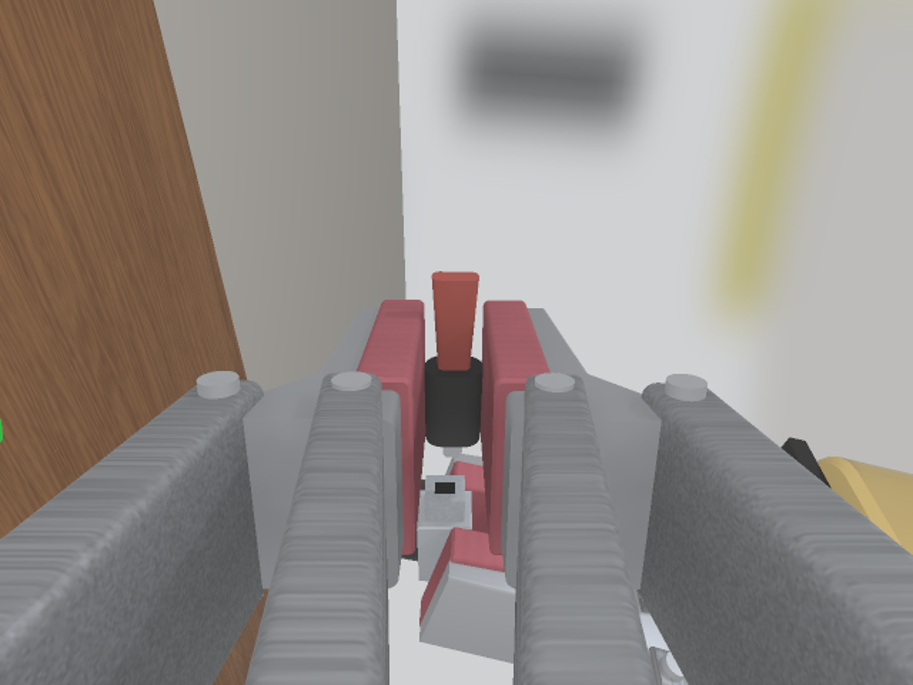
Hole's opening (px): (444, 488)
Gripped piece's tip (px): (452, 454)
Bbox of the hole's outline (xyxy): [434, 482, 455, 493]
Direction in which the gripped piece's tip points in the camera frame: [-0.02, 0.81, 0.59]
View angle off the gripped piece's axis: 45°
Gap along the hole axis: 6 mm
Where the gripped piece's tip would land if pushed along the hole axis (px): (452, 477)
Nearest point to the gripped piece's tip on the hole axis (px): (444, 465)

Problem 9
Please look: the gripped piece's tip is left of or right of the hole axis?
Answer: Right

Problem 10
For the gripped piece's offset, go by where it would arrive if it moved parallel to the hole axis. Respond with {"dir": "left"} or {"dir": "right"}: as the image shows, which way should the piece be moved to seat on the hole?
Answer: {"dir": "left"}

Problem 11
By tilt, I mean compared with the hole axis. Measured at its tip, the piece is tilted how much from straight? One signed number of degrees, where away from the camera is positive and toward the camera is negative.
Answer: -2°

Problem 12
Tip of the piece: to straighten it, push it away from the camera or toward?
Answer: Away

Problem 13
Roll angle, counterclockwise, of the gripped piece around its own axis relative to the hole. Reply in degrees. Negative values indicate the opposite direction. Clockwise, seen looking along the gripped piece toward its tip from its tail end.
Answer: 0

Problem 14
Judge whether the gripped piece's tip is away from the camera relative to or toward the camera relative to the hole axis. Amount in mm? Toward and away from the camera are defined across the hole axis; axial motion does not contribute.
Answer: Away, 3 mm

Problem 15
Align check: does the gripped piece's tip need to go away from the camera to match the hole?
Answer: No
